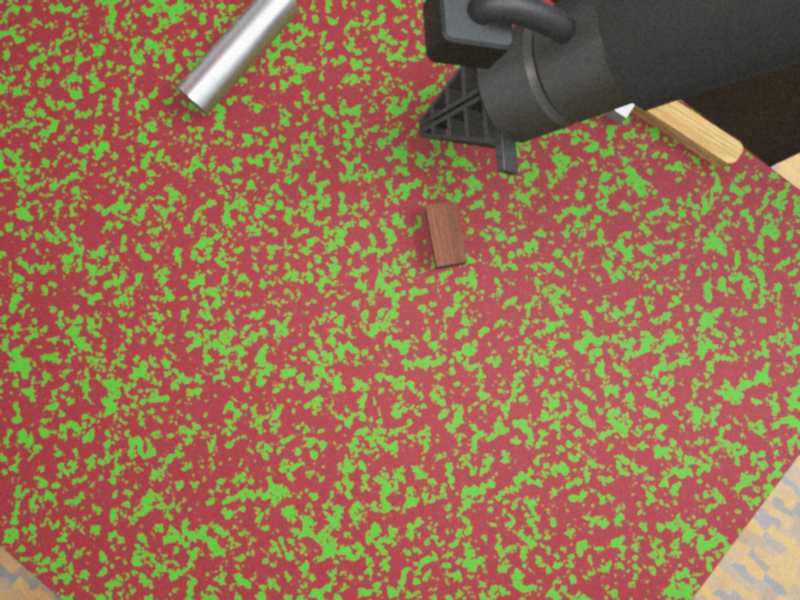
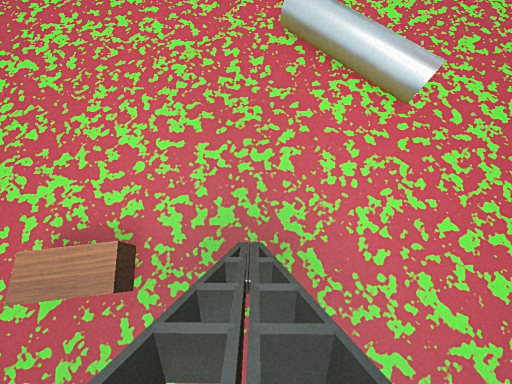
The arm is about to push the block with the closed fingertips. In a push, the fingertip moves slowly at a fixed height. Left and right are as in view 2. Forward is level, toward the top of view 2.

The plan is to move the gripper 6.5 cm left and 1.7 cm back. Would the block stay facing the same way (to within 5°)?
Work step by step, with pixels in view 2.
The push goes from [250, 248] to [110, 284].
In view 2, it goes mostly left.
The center of mass is at [77, 272].
The push's line passes below the center of mass.
Pushing left, below the center of mass, turns it clockwise.
Answer: No.

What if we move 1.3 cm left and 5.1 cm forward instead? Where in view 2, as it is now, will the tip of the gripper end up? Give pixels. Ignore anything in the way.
[227, 155]

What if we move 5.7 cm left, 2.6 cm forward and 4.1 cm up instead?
[89, 161]

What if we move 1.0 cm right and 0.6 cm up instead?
[271, 246]

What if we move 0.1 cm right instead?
[252, 248]
